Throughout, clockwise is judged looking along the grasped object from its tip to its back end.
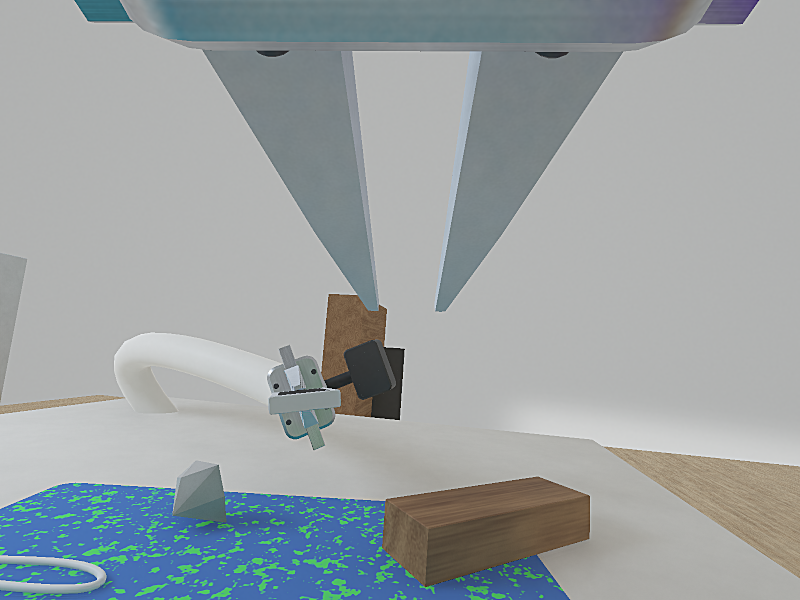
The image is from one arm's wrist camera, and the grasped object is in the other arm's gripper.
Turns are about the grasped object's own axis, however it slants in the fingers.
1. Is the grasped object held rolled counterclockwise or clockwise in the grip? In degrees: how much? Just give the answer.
16 degrees clockwise

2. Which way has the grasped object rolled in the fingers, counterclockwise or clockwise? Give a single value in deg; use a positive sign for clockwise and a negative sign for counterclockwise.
16
